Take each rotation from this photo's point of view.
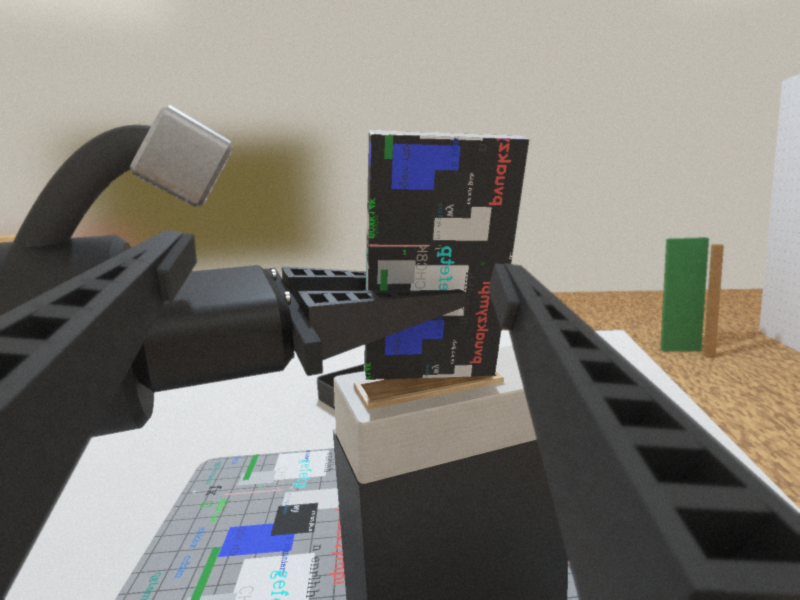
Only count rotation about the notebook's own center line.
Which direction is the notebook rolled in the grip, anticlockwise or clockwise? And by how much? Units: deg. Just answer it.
Clockwise, 14 degrees
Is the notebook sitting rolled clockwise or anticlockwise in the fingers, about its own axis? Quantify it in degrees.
Clockwise, 14 degrees
